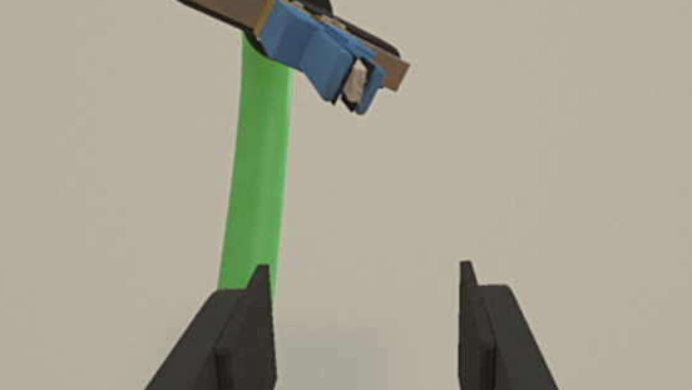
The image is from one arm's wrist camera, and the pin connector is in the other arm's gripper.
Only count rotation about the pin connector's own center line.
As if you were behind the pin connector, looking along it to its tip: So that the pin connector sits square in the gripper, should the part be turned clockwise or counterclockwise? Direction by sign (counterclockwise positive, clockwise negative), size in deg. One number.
17

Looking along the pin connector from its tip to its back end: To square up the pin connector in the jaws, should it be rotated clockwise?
yes
